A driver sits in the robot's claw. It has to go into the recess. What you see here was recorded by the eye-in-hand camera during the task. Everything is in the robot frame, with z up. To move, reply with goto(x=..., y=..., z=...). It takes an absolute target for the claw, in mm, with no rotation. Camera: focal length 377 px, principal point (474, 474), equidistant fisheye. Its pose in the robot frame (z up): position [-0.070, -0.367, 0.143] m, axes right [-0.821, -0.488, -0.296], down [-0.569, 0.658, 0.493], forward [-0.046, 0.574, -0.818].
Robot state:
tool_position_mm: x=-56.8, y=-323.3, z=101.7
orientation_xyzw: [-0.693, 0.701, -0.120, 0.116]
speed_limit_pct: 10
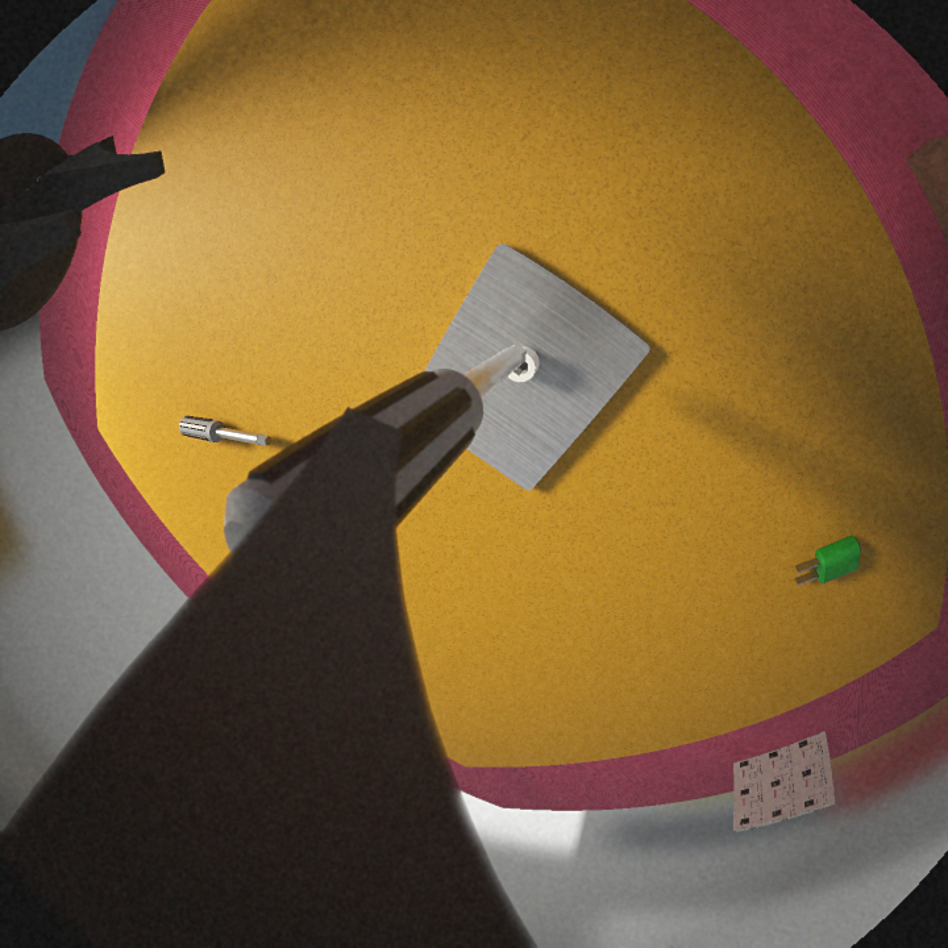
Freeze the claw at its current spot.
goto(x=-56.8, y=-323.3, z=101.7)
